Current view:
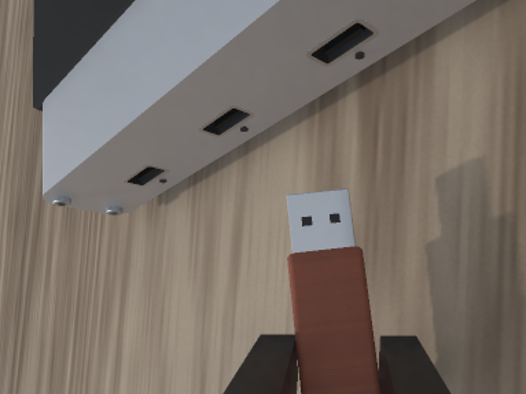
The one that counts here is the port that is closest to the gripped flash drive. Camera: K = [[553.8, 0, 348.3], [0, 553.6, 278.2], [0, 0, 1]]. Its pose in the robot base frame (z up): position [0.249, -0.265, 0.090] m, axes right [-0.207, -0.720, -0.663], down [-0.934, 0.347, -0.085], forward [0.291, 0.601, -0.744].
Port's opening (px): (341, 44)
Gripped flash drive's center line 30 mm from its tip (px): (335, 349)
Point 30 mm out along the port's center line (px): (360, 189)
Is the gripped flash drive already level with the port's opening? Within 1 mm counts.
No
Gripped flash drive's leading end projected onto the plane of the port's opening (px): (304, 68)
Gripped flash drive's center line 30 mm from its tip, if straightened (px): (334, 349)
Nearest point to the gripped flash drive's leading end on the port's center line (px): (358, 177)
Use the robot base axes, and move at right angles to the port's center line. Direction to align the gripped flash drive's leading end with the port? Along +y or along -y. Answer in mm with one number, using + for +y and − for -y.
-10
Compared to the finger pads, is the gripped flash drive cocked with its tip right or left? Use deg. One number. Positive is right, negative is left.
-7
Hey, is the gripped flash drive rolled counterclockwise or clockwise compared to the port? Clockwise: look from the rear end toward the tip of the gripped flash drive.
Clockwise
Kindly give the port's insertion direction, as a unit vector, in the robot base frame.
[0.99, -0.13, 0.00]
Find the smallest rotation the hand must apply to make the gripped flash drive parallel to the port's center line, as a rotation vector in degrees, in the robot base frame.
[0, 1, 1]
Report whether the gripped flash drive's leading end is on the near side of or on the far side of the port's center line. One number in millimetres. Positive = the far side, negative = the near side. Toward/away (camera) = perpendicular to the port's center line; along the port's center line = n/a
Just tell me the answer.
7
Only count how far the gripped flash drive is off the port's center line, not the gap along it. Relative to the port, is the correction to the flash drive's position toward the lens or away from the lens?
Toward the lens
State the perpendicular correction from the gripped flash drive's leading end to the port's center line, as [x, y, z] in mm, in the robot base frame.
[-1.3, -10.3, -0.2]
